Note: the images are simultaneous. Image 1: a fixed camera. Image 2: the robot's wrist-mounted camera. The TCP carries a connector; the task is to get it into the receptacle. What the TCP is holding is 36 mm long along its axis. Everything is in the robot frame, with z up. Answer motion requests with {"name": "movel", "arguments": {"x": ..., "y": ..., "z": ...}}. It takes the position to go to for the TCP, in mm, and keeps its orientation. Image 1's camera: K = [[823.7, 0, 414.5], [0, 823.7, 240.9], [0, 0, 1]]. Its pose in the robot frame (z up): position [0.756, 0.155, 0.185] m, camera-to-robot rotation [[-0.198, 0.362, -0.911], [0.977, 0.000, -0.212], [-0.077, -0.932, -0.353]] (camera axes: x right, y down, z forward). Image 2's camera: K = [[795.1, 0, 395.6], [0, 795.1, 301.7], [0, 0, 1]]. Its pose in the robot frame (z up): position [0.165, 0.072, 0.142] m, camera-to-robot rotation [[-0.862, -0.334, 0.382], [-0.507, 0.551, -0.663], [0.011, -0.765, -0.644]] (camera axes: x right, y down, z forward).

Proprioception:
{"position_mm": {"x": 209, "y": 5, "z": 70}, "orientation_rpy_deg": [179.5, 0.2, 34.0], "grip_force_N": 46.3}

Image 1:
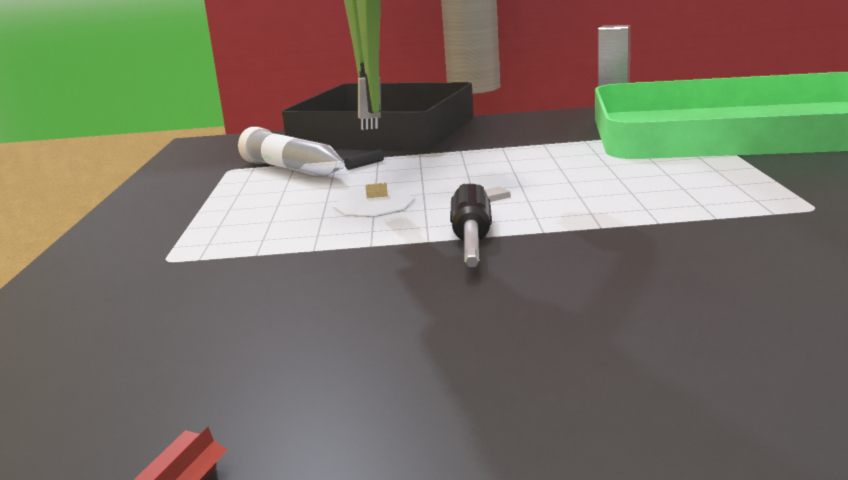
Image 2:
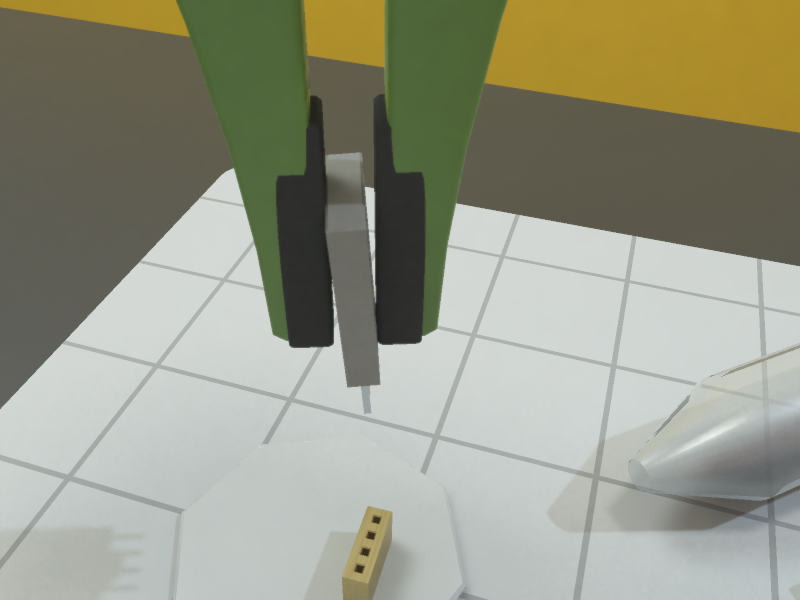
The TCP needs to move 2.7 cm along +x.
{"name": "movel", "arguments": {"x": 236, "y": 5, "z": 70}}
